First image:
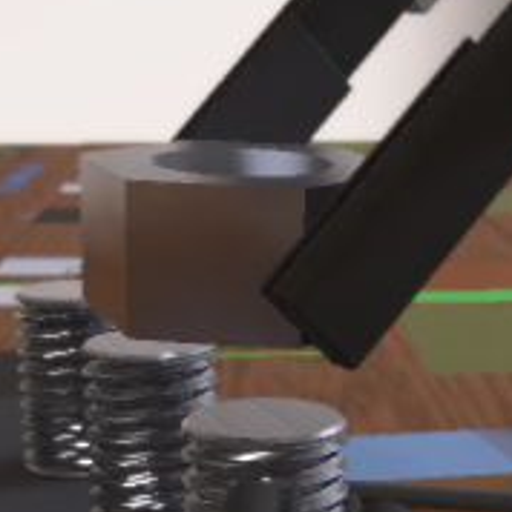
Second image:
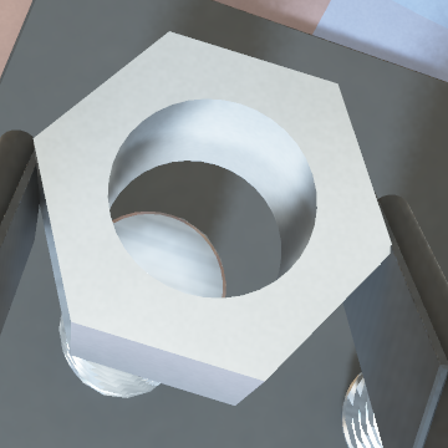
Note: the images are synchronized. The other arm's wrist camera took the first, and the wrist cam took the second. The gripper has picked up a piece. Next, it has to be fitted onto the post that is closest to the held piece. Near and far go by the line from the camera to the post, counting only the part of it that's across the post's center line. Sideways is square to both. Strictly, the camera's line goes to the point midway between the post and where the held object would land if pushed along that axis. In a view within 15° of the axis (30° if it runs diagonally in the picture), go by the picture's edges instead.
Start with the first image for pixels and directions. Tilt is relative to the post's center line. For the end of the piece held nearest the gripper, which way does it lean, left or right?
right
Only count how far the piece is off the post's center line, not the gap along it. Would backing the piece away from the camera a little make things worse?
Yes
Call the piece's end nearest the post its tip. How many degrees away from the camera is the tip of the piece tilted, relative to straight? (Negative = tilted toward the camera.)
3.0°
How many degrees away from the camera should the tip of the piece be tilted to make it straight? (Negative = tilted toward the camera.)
-3.0°
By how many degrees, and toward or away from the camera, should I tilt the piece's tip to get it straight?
3.0 degrees, toward the camera.
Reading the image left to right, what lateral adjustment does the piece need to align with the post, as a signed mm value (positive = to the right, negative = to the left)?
+3.4 mm
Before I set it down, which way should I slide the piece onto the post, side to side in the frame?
Right
